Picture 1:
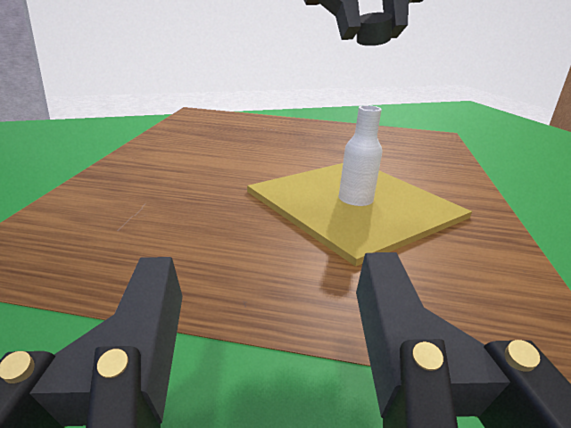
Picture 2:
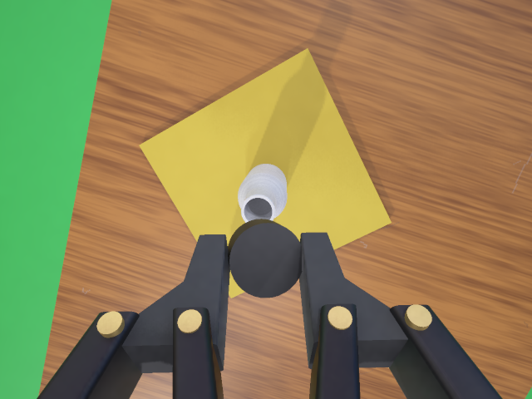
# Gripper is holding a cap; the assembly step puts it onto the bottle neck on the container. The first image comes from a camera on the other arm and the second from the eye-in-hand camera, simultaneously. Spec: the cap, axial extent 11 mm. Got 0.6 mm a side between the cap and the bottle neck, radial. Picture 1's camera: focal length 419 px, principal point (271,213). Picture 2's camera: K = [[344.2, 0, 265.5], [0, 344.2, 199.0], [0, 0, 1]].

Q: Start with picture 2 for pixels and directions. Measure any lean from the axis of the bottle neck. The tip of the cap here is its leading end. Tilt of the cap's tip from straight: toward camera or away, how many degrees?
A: Away, 13°
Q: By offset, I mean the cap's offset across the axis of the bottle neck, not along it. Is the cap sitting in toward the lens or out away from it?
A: out
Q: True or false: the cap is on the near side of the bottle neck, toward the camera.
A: False
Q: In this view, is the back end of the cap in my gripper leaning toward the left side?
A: No
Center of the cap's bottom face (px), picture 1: (373,40)
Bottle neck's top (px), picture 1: (370,108)
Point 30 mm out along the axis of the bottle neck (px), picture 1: (378,52)
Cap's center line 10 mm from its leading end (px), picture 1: (373,20)
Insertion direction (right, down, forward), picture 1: [-0.05, 0.88, 0.47]
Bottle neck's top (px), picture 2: (258,211)
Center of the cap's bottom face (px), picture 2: (260,251)
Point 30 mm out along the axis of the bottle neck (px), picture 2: (250,238)
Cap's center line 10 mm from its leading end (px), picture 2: (266,259)
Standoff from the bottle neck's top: 35.7 mm
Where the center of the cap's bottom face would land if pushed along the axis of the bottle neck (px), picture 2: (267,216)
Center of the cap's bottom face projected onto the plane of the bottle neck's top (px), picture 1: (363,107)
